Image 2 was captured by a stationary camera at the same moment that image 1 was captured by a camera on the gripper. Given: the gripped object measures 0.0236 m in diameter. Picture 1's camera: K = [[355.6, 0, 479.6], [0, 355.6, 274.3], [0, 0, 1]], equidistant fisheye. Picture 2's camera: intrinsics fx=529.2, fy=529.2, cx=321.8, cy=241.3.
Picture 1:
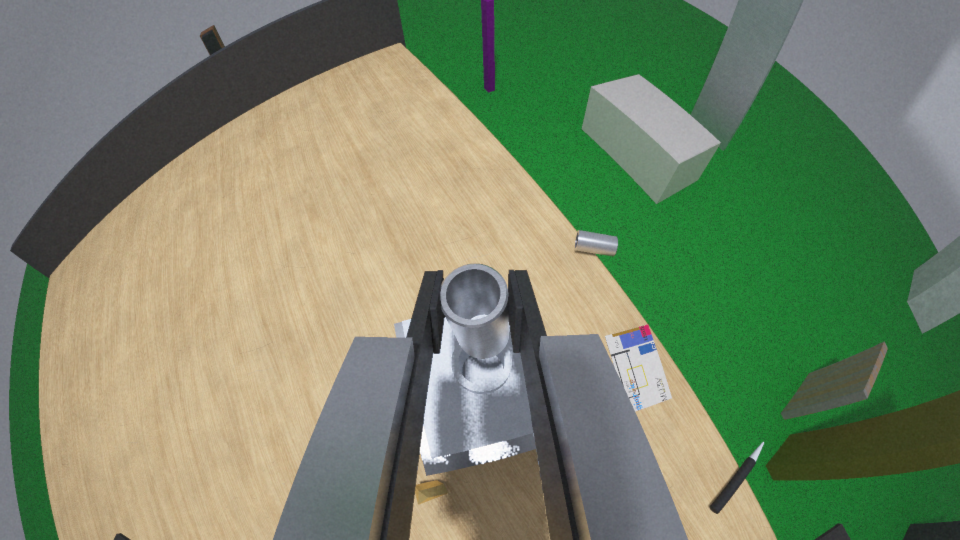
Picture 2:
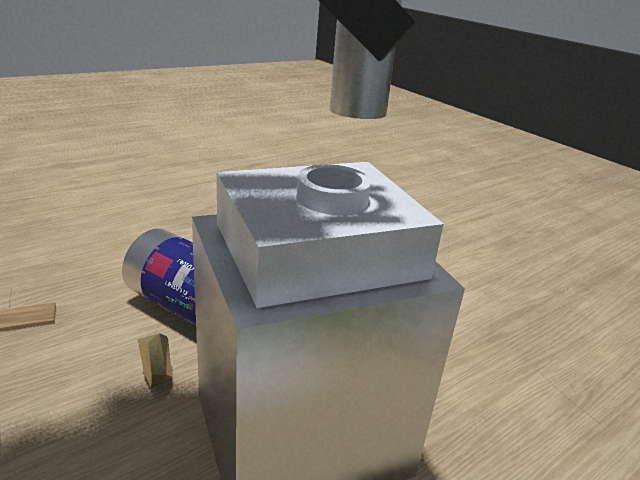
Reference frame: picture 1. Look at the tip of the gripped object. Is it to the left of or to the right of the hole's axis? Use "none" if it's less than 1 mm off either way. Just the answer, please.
right
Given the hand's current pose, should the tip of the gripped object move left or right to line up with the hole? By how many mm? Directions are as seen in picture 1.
left, 1.7 mm
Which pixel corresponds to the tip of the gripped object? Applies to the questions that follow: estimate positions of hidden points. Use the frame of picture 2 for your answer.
(357, 111)
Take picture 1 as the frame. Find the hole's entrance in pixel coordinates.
(481, 361)
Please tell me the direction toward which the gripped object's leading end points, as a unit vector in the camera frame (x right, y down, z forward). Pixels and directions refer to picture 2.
[-0.08, 0.89, 0.45]
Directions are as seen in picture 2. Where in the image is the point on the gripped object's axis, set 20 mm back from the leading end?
(363, 61)
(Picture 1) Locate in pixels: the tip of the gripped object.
(483, 333)
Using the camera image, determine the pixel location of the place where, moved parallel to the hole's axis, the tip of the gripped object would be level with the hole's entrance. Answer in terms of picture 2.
(349, 180)
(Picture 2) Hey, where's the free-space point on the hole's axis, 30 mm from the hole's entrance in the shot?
(341, 110)
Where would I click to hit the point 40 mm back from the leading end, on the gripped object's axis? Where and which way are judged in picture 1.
(474, 300)
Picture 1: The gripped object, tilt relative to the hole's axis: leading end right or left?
right
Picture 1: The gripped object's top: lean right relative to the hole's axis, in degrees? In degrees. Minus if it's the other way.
-2.8
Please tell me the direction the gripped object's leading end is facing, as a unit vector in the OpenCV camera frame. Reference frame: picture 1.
[0.08, 0.44, 0.89]
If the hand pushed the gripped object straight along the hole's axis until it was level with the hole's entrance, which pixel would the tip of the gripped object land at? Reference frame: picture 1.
(484, 349)
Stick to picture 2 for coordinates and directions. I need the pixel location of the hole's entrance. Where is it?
(334, 178)
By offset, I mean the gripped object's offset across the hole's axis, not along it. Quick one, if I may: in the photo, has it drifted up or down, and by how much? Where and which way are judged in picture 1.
Up, 6.6 mm
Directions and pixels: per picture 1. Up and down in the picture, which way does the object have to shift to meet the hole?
Down
